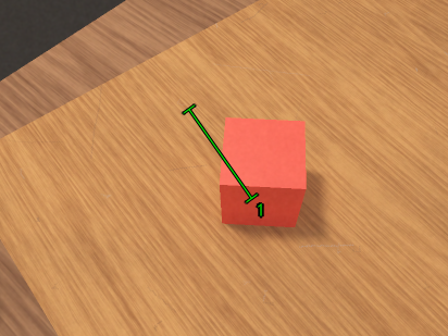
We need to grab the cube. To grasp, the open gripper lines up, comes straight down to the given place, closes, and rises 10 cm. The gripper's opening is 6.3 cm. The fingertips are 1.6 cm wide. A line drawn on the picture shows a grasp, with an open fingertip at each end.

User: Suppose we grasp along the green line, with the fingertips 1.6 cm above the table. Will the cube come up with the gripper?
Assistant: No
